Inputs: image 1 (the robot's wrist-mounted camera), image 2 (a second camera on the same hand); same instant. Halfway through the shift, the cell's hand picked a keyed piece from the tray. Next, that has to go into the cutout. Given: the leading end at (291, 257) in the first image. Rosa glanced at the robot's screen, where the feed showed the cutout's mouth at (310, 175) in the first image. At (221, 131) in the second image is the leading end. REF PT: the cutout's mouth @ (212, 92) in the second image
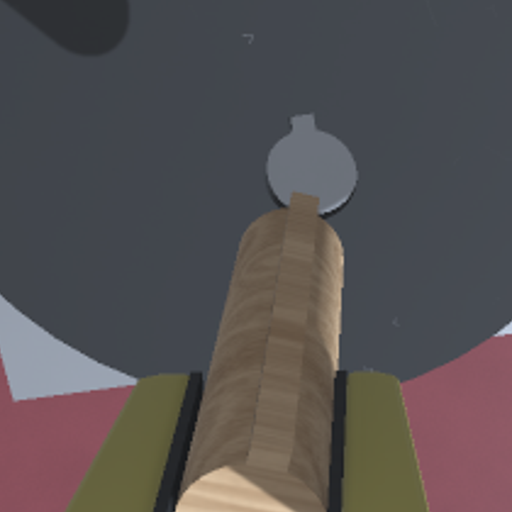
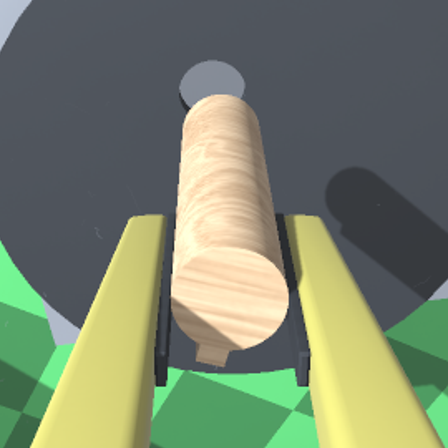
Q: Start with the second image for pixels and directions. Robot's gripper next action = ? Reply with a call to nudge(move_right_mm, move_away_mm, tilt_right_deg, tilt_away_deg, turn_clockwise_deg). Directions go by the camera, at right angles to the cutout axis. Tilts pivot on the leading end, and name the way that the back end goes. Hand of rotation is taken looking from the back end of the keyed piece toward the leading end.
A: nudge(-1.2, 4.6, 1, 7, -23)
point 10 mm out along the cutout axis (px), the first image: (306, 190)
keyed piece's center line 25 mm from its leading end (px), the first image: (278, 342)
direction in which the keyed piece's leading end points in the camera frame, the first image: [-0.02, -0.46, 0.89]
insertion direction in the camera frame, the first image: [-0.01, -0.35, 0.94]
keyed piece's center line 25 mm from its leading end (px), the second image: (223, 182)
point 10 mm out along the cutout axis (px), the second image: (213, 111)
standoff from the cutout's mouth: 29.0 mm
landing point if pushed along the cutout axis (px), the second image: (216, 72)
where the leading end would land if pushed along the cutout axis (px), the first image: (305, 205)

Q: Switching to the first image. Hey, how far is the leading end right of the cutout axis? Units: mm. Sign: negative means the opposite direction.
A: -0.9

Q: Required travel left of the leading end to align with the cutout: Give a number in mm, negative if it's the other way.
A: -0.9
